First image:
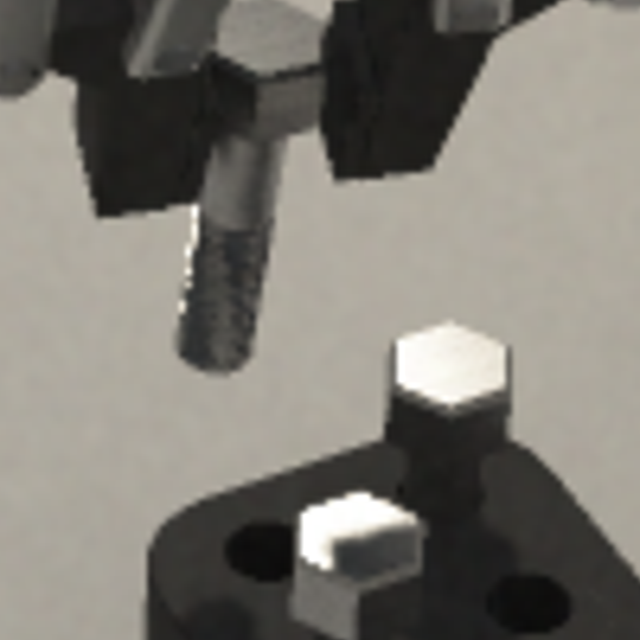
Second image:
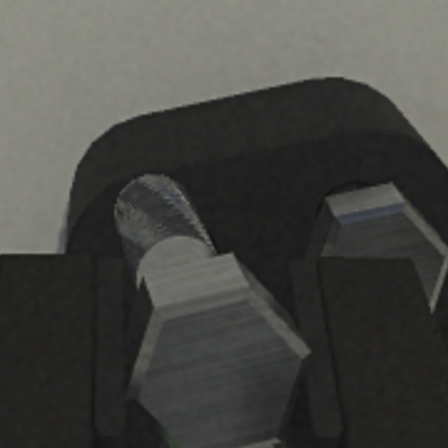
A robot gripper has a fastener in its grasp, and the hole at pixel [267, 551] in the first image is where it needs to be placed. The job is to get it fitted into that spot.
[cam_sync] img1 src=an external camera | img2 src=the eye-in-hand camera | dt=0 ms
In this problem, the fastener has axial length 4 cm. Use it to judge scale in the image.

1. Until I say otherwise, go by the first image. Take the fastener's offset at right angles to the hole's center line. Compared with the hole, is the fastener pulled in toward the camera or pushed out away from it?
Pushed out
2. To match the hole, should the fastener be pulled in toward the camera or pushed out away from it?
Pulled in
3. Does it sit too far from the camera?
Yes.
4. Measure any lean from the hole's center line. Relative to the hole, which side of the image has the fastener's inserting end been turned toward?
Left
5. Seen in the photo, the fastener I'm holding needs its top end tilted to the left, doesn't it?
Yes
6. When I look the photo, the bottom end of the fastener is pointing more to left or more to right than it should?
left
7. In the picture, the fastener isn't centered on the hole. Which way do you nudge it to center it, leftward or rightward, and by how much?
Rightward, 6 mm
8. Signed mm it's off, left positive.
6 mm
